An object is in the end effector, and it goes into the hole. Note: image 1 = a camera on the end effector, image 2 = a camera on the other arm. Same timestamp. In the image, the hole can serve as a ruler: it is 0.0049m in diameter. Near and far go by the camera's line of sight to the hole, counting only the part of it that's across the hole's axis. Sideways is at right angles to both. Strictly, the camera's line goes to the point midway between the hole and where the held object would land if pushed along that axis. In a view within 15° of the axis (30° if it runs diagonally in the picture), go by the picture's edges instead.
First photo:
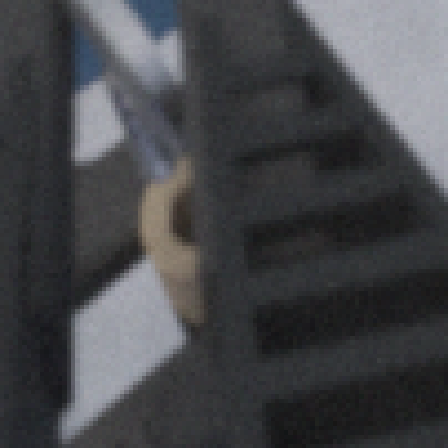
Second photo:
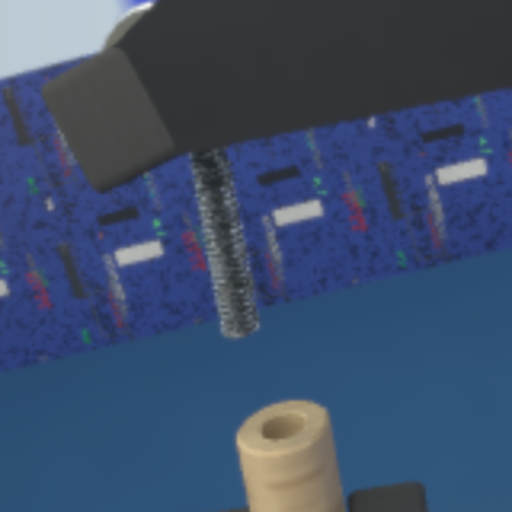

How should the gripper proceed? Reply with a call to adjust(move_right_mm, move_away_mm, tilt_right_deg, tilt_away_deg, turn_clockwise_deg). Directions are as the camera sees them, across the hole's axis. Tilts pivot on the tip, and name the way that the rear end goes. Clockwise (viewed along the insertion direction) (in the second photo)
adjust(2.4, 0.7, 0, 0, 0)
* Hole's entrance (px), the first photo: (192, 215)
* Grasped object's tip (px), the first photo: (158, 159)
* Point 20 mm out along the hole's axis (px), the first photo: (171, 148)
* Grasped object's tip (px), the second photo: (241, 330)
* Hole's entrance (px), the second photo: (282, 424)
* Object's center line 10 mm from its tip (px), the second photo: (224, 239)
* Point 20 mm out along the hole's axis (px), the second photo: (251, 250)
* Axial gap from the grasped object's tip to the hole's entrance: 0.012 m
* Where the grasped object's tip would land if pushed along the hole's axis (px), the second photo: (260, 434)
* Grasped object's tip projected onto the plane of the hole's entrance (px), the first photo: (172, 198)
